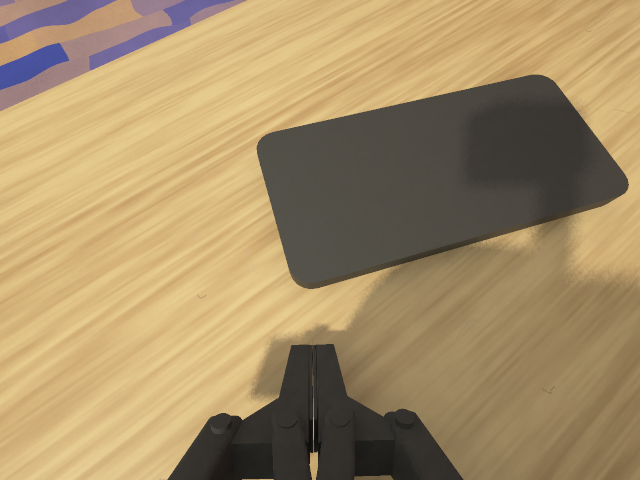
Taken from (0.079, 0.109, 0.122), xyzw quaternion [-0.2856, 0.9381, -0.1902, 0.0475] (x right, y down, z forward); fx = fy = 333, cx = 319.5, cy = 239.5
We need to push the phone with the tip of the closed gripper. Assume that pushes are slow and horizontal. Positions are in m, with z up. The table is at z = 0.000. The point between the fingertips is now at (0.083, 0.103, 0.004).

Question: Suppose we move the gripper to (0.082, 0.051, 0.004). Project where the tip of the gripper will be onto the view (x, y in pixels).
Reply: (391, 239)

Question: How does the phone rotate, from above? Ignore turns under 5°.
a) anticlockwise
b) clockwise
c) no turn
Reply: b
